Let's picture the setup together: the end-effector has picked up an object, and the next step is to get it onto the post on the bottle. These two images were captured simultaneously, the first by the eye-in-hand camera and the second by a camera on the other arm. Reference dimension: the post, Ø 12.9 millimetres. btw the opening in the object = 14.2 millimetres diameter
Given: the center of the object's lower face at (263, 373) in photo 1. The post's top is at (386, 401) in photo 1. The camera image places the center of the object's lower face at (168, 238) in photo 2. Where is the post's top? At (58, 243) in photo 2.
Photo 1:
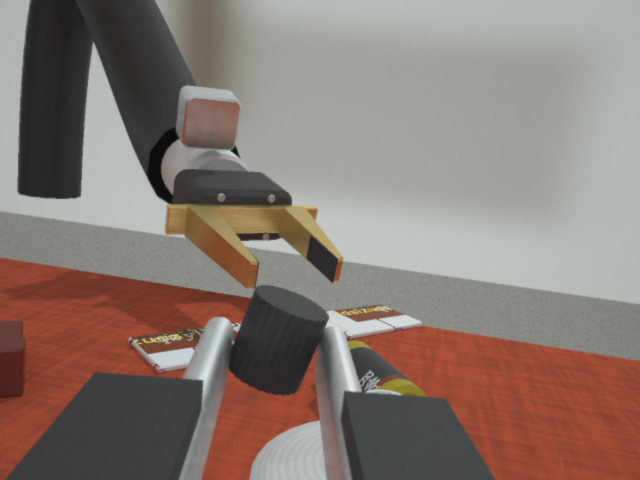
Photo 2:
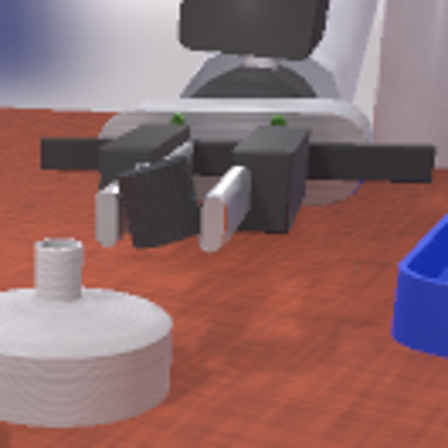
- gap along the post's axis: 3.9 mm
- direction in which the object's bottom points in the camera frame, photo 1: [-0.38, 0.91, 0.15]
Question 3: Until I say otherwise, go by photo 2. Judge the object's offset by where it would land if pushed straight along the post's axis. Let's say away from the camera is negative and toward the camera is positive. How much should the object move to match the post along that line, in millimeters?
-9.3 mm
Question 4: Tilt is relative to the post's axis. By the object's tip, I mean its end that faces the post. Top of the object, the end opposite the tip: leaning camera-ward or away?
Away
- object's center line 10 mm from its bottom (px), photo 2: (159, 200)
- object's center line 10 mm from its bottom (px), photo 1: (278, 336)
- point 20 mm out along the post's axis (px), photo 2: (58, 170)
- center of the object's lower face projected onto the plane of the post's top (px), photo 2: (168, 252)
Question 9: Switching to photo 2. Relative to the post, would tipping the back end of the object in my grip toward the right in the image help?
Yes
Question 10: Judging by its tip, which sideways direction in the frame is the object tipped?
Right
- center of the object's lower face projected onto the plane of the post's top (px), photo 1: (261, 388)
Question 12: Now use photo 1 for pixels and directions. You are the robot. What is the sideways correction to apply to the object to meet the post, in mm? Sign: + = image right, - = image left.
+30.3 mm
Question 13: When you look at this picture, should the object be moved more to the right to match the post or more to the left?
right
